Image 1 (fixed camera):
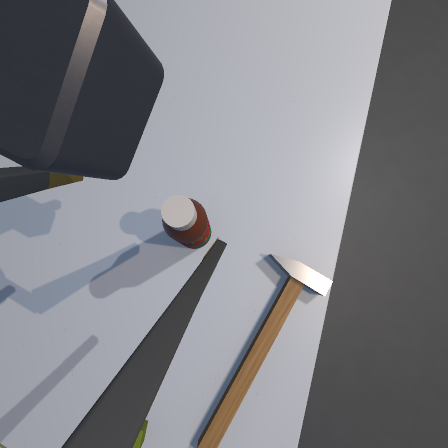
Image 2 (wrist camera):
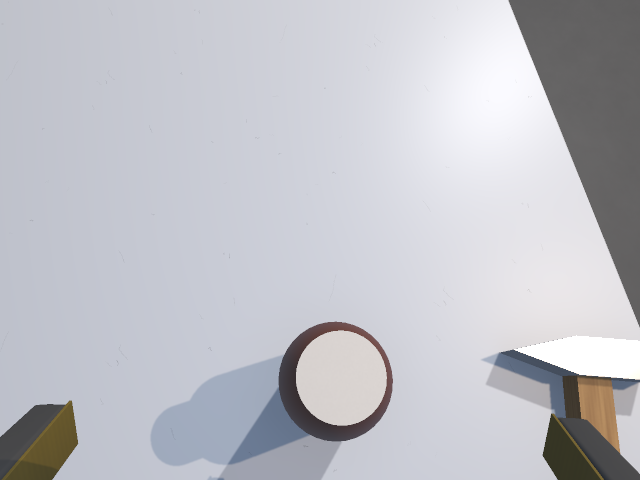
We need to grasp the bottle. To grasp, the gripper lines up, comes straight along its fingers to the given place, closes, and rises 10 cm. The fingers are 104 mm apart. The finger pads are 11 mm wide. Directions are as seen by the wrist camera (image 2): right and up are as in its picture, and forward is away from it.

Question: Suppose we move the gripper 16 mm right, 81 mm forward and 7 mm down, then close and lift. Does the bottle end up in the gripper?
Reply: Yes.

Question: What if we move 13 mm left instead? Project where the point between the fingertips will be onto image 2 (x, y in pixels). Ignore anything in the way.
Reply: (252, 428)

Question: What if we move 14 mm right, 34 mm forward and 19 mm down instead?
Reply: (360, 445)

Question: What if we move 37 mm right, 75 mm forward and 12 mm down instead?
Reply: (409, 379)
